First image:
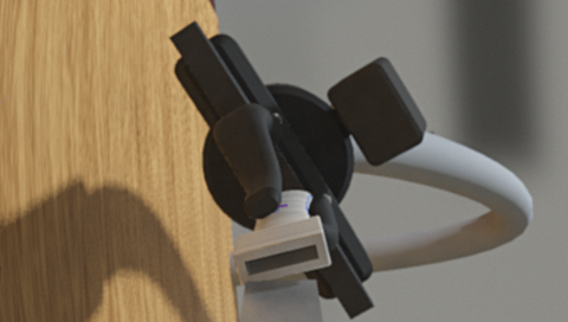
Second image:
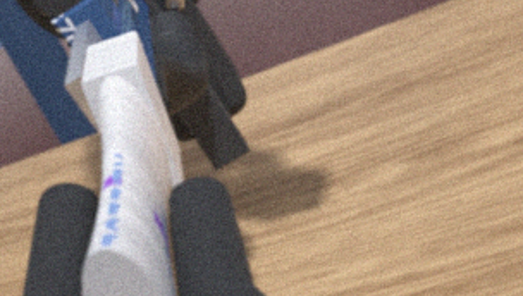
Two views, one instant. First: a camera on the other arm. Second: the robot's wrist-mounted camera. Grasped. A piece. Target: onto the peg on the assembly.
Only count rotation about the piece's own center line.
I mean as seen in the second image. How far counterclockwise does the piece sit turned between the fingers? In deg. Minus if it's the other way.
17.3
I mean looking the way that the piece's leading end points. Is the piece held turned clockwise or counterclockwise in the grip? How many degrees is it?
Counterclockwise, 17.3 degrees
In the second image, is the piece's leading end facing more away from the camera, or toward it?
Away
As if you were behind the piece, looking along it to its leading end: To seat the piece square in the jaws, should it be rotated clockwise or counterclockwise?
Clockwise
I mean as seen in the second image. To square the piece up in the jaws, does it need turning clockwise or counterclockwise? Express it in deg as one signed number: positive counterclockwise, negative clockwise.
-17.3
